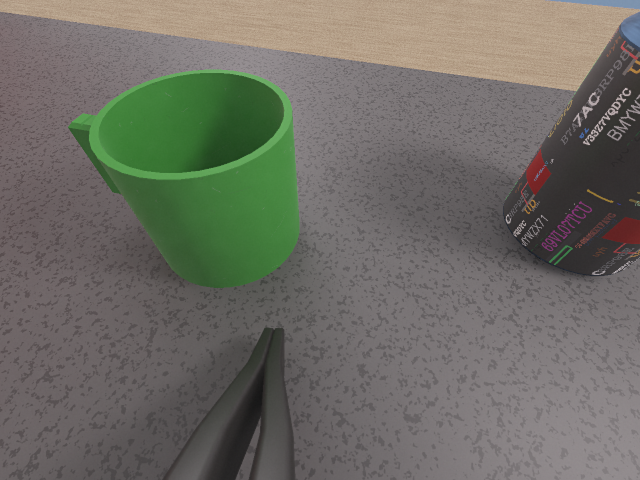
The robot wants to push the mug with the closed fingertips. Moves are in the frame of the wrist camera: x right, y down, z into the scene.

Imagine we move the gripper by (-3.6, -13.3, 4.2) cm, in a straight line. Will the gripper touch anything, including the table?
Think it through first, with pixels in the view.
Path of the gripper's tip: (274, 348) to (224, 98)
Height above the table: 0.9 cm to 5.7 cm
After 4.0 cm, a finger hits the mug at (248, 245).
Answer: Yes.
